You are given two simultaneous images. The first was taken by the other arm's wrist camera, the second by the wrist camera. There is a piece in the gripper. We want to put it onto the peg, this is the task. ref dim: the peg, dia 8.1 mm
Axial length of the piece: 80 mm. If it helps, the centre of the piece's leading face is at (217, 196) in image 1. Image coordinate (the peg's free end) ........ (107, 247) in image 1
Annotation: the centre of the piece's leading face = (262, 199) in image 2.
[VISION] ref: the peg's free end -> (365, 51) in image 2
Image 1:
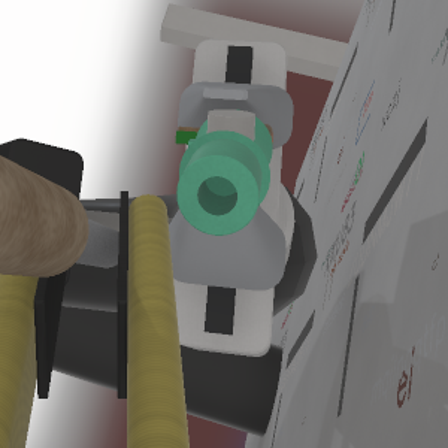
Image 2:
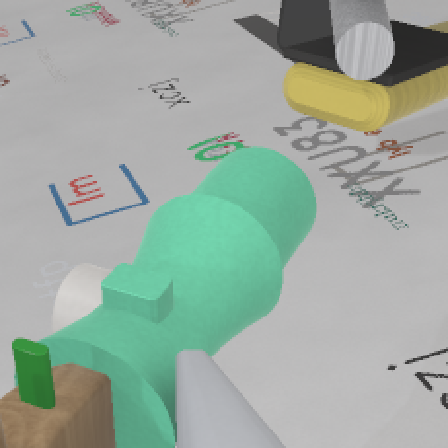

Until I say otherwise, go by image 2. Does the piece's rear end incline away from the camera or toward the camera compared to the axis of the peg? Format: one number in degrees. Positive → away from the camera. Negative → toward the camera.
-3
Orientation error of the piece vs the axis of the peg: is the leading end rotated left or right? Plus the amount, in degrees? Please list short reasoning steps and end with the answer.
Leading end at (262, 199)
50 mm back along its center line: (106, 396)
If it were straight, that would be at (258, 425)
The difference has a component of 151.2 px left
At about 8.44 px/mm, that's 151.2 / 8.44 = 17.9 mm
Its rear end leans asin(17.9 / 50) = 21° that way, so its leading end points right
Final answer: right, 21°
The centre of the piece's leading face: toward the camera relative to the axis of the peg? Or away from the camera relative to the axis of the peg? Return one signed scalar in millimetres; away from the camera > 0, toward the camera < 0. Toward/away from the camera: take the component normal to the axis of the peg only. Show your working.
Leading end at (262, 199), peg at (365, 51)
Gap along the axis ≈ 3.5 mm
Pushed straight on, it lands at (263, 187)
Its miss has a component of 123.7 px away from the camera
Scale that way ≈ 6.3 px/mm
Offset = 123.7 / 6.3 = 19.6 mm
Final answer: +19.6
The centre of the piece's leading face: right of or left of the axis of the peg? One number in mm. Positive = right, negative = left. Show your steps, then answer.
Leading end at (262, 199), peg at (365, 51)
Gap along the axis ≈ 3.5 mm
Pushed straight on, it lands at (263, 187)
Its miss has a component of 109.8 px left
Scale that way ≈ 6.82 px/mm
Offset = 109.8 / 6.82 = 16.1 mm
Final answer: -16.1
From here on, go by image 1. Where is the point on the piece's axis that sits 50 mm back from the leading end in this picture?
(232, 149)
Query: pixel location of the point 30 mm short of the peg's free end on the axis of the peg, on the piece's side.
(131, 254)
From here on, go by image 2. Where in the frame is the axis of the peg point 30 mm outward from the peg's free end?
(383, 156)
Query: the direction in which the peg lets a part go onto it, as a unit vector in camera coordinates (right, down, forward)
[0.07, -0.69, 0.72]
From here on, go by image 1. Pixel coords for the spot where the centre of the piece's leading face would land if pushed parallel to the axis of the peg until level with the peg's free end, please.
(216, 193)
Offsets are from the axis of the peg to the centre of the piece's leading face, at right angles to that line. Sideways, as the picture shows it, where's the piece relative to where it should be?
Too far right
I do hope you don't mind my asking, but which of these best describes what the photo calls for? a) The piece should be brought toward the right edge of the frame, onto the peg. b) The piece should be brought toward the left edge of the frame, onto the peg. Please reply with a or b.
b
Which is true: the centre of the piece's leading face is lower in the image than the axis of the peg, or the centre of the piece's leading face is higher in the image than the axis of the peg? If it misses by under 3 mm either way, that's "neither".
higher
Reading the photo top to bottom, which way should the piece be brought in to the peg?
Toward the bottom
